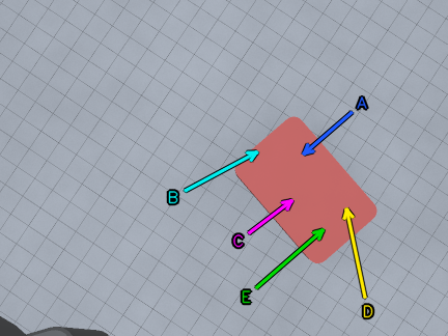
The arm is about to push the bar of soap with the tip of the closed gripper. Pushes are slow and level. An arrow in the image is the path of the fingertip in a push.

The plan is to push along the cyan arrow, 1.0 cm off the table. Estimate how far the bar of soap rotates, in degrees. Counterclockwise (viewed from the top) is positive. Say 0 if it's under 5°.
-17
